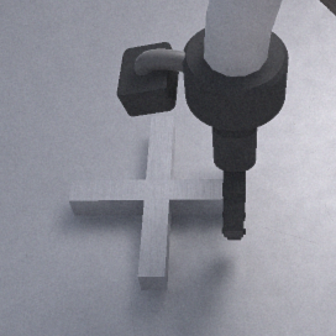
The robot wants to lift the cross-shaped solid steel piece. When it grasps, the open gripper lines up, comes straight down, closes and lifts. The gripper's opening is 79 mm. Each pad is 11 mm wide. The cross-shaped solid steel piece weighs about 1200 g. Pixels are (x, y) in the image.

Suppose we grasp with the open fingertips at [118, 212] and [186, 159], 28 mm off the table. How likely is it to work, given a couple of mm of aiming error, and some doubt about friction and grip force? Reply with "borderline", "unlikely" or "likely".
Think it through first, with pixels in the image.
Way in: clear.
Between the pads: nothing. They close 5 mm short of it.
Answer: unlikely
